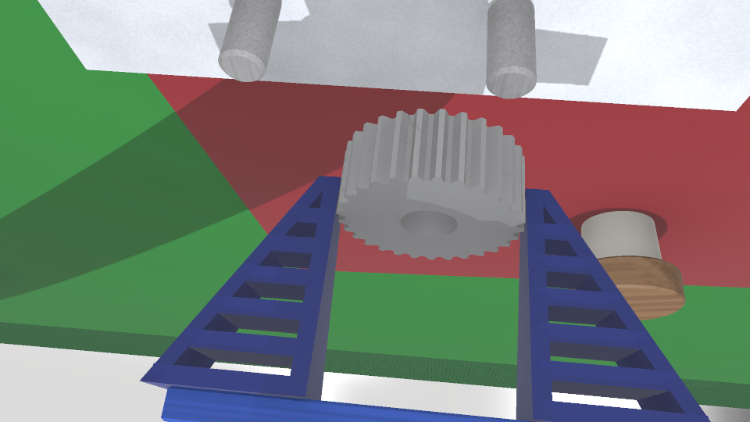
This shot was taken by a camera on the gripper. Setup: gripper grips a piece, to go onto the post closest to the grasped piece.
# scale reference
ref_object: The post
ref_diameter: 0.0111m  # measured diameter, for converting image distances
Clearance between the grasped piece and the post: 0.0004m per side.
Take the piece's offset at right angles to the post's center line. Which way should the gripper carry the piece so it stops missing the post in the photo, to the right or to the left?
It should carry it to the right.

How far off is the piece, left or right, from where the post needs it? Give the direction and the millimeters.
16.3 mm left

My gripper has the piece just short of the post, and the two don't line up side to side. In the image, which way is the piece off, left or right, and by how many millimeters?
Left, 16.3 mm
